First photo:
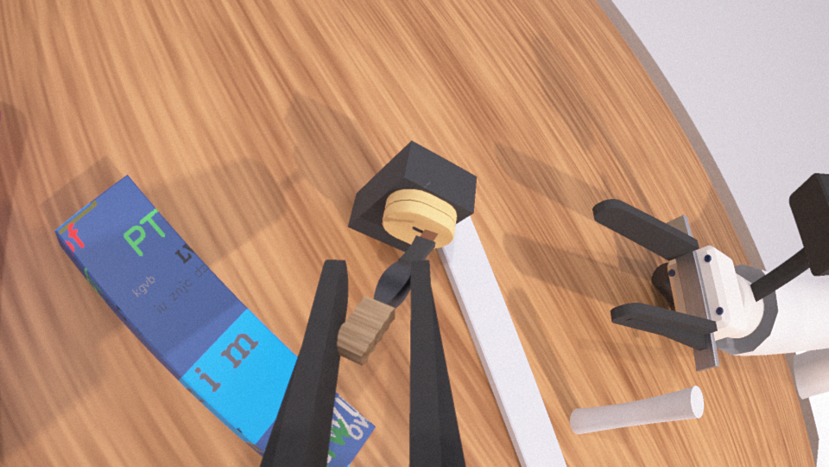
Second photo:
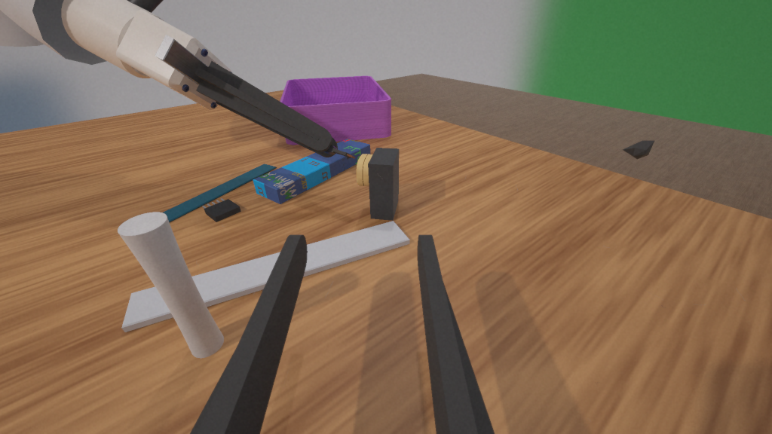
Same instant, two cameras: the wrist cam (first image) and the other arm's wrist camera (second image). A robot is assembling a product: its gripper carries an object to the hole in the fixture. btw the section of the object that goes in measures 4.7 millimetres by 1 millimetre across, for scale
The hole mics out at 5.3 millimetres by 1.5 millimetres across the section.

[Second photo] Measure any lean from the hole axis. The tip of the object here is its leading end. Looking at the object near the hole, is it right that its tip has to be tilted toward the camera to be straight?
No
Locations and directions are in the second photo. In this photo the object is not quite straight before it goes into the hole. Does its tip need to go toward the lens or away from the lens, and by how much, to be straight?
Away from the lens, 21°
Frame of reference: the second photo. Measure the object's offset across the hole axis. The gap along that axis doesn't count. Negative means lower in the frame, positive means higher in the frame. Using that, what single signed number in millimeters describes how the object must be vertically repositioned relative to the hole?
-7.6 mm
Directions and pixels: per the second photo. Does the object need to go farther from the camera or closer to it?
Farther from the camera, by 3.5 mm.
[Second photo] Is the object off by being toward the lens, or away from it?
Toward the lens, 3.5 mm.
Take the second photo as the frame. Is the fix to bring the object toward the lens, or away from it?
Away from the lens, 3.5 mm.
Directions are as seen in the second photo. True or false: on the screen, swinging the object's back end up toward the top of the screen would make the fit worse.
True
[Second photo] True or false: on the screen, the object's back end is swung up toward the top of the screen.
True
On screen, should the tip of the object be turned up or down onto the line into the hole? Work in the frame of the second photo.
up
